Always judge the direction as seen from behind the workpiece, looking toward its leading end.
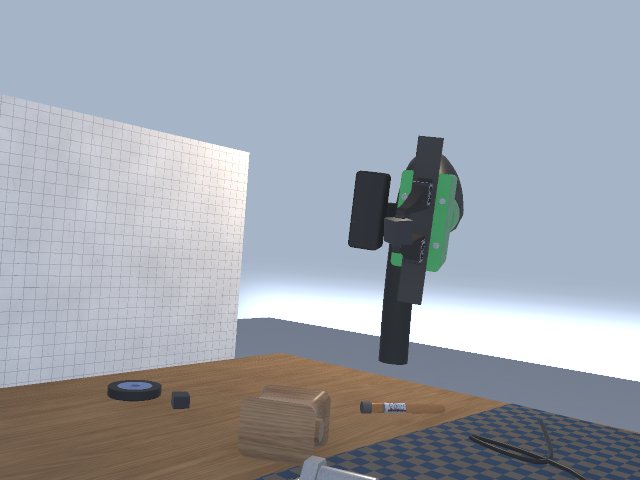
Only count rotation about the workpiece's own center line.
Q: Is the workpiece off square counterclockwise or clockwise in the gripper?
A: clockwise
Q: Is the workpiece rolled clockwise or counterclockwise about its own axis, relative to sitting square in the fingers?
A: clockwise
